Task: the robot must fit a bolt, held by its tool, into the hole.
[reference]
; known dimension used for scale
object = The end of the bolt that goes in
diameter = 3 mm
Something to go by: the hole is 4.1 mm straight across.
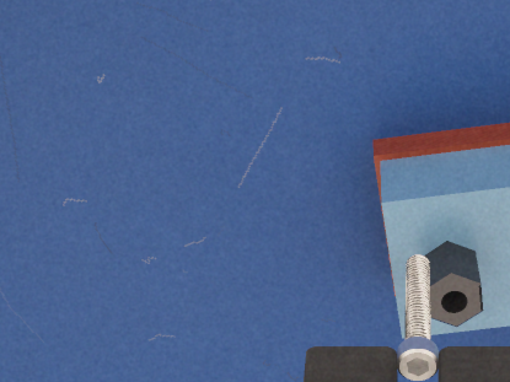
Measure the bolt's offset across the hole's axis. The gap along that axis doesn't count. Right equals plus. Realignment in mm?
4 mm
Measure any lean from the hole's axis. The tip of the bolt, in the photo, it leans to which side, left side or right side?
right
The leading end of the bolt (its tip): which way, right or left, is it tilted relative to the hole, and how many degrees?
Right, 3°
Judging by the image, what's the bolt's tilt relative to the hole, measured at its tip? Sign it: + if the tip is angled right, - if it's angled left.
3°
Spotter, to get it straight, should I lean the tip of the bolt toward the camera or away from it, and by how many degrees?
Away from the camera, 2°
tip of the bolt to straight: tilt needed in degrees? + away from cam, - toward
+2°
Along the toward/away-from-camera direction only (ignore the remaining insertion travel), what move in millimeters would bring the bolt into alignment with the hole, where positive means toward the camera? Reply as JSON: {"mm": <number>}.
{"mm": -21}
